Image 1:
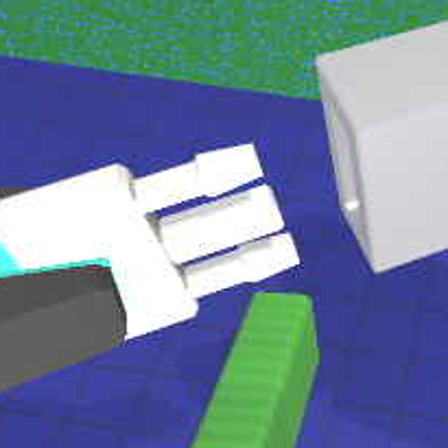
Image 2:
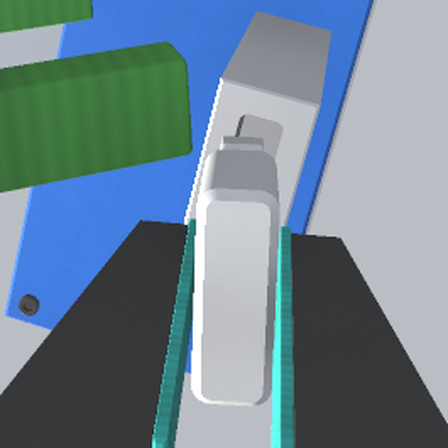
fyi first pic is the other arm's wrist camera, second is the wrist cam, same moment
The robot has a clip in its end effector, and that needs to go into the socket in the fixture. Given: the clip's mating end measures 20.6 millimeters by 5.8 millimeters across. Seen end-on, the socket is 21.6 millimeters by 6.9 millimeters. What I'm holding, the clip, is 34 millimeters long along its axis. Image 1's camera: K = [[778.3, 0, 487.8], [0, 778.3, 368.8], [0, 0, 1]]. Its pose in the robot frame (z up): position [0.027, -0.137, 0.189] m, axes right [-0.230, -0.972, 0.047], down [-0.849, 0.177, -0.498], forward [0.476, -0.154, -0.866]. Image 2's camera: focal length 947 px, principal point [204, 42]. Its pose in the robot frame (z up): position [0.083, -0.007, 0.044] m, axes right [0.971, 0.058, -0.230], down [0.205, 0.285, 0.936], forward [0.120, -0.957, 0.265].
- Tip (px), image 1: [277, 205]
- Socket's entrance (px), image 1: [346, 174]
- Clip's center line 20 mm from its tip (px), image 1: [143, 249]
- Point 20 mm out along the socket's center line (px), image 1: [214, 216]
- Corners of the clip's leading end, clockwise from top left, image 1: [251, 141], [293, 241], [300, 263], [258, 164]
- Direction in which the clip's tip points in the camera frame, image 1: [0.93, -0.34, 0.13]
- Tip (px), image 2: [240, 200]
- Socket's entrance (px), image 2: [245, 182]
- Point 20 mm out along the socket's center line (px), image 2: [228, 238]
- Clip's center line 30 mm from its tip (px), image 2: [235, 287]
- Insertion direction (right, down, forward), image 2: [0.16, -0.23, 0.96]
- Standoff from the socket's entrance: 11.1 mm
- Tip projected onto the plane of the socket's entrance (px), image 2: [249, 171]
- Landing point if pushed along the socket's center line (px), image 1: [347, 182]

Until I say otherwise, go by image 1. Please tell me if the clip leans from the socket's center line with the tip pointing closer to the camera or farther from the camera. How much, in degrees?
Closer, 7.6 deg

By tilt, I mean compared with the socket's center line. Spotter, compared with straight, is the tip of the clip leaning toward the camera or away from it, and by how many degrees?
Toward the camera, 7.6°

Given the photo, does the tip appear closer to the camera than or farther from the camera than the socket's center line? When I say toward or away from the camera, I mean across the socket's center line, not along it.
Farther

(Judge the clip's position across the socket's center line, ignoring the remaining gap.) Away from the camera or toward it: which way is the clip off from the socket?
away

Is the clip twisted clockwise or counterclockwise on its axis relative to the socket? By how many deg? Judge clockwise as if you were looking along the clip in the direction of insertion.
Counterclockwise, 12.3 deg

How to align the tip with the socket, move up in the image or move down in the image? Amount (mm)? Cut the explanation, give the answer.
Up, 1.2 mm
